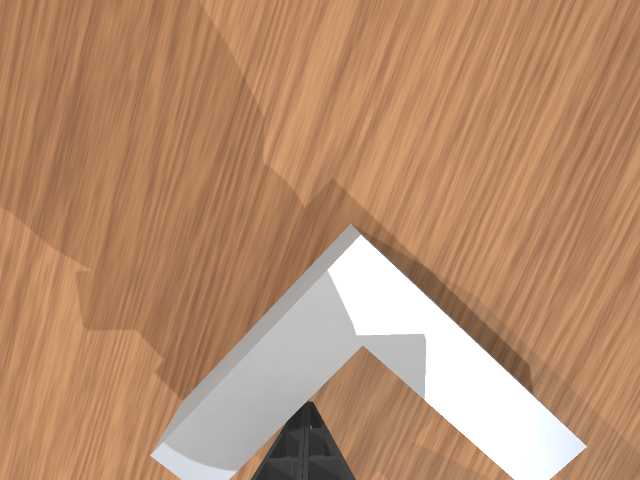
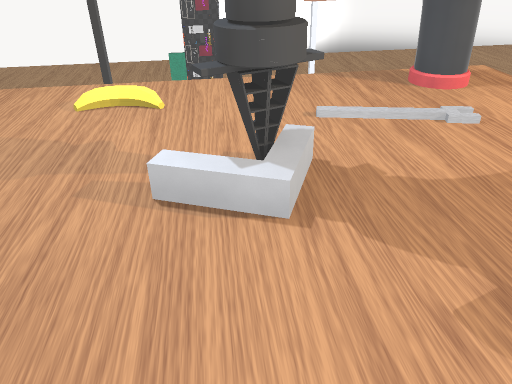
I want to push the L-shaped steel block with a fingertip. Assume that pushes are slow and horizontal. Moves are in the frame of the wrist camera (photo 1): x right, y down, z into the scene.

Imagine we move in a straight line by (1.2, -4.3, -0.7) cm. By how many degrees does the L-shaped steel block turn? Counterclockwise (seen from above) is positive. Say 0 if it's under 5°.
-19

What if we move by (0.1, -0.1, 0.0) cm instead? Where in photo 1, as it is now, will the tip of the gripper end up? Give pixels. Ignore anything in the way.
(308, 408)

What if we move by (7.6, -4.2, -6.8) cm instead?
(589, 375)

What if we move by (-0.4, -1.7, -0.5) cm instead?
(296, 378)

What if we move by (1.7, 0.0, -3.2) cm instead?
(349, 455)

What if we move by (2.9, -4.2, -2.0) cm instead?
(379, 329)
